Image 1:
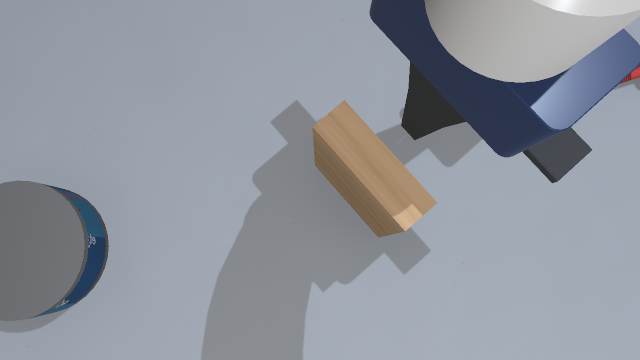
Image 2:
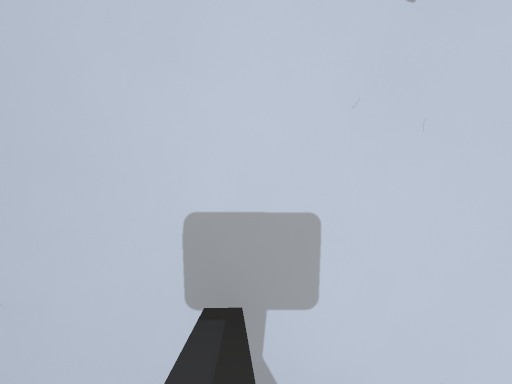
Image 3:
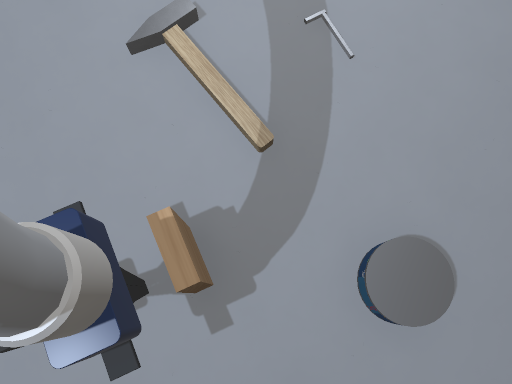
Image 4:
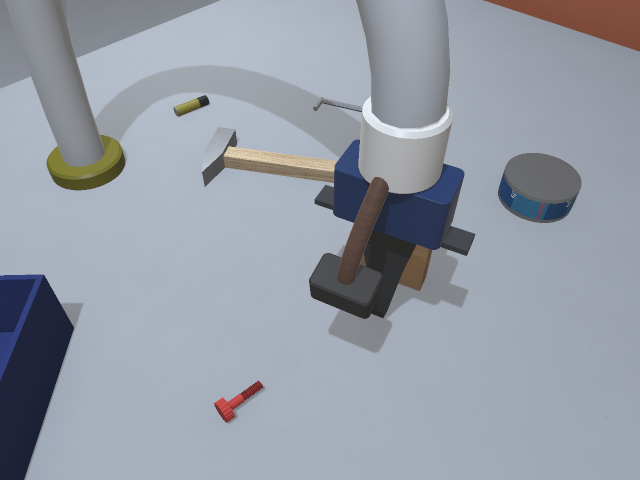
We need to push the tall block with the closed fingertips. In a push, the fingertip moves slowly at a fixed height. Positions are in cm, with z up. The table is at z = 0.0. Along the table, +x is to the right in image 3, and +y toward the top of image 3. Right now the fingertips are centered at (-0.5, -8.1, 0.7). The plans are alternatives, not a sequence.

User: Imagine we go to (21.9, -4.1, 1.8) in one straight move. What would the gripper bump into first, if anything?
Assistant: The tall block

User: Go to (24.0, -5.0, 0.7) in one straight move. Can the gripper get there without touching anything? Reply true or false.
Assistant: false

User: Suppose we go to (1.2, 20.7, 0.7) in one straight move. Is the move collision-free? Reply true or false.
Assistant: false
